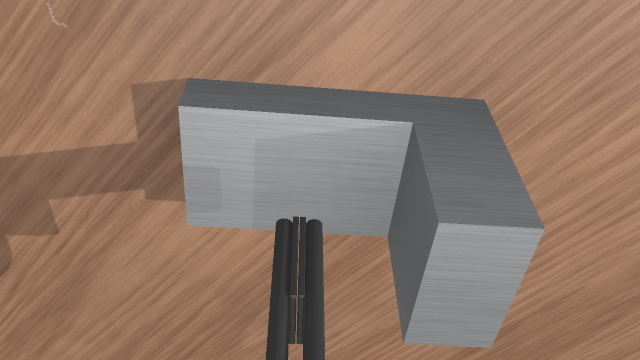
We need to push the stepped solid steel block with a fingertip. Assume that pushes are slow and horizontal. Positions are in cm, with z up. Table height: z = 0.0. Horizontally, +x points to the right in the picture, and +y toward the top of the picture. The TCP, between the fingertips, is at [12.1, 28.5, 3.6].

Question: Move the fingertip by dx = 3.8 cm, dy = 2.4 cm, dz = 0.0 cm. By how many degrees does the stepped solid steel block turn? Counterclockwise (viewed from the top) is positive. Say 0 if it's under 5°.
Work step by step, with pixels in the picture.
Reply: The push goes from [298, 240] to [491, 148].
In the picture, it goes mostly right.
The center of mass is at [378, 190]. Projected to the push's height, it's at [385, 245].
The push's line passes above the center of mass.
Pushing right, above the center of mass, turns it clockwise.
Answer: -18
